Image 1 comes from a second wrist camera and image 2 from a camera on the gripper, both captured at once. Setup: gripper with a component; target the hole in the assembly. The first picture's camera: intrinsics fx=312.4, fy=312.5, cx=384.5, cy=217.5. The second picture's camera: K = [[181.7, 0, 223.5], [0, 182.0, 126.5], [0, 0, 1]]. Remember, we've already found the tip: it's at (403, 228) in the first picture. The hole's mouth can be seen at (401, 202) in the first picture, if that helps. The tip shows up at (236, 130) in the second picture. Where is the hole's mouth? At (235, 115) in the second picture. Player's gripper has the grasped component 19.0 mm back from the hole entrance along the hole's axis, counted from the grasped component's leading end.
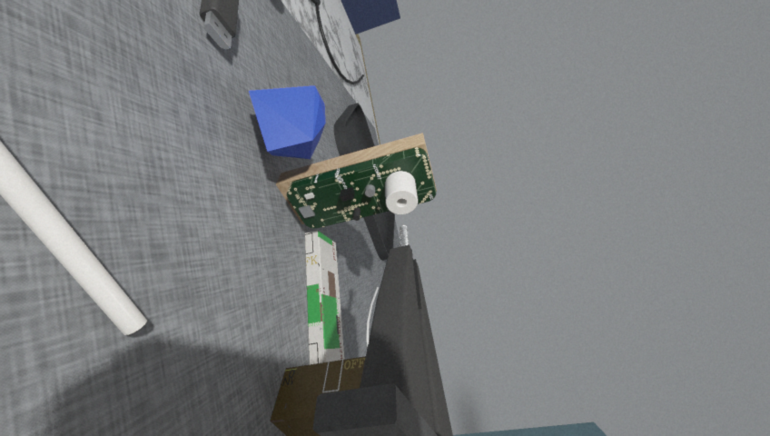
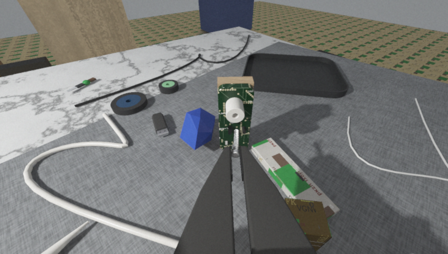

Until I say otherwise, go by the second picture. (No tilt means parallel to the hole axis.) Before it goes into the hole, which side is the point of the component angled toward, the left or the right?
It's angled toward the right.
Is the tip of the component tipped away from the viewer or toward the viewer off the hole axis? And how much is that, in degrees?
1° away
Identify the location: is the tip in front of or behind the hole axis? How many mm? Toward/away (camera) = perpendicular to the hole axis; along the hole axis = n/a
0.1 mm behind
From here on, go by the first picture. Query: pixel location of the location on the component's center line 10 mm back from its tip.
(404, 242)
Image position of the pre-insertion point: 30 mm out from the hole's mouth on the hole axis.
(405, 245)
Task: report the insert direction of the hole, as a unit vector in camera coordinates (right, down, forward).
[-0.01, -0.67, 0.74]
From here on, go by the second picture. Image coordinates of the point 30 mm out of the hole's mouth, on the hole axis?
(237, 140)
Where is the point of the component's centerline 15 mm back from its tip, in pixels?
(236, 144)
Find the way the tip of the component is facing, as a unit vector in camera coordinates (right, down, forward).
[0.09, -0.67, 0.74]
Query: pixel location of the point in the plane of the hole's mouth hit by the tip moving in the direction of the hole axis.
(235, 116)
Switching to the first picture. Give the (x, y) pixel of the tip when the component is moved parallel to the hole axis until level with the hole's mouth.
(401, 202)
